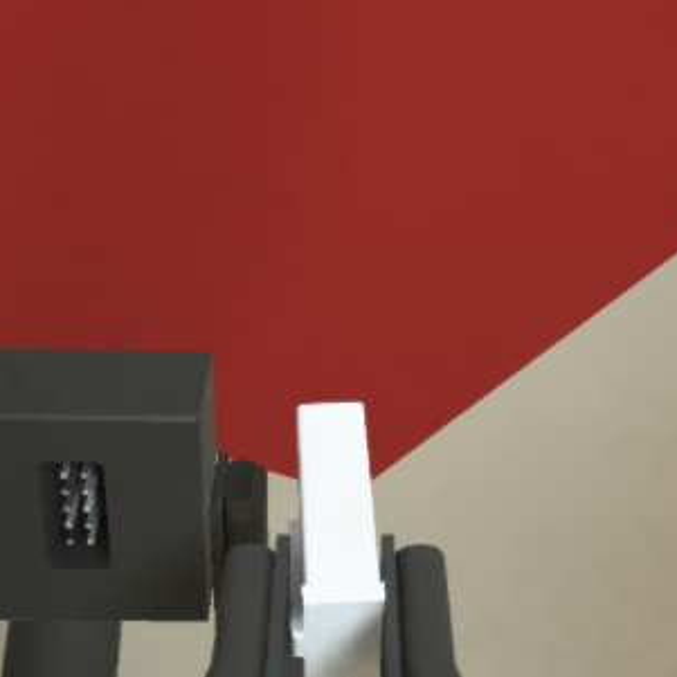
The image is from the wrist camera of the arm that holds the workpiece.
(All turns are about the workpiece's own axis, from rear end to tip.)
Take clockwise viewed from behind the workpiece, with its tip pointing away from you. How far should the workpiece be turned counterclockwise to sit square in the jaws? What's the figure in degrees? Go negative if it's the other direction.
1
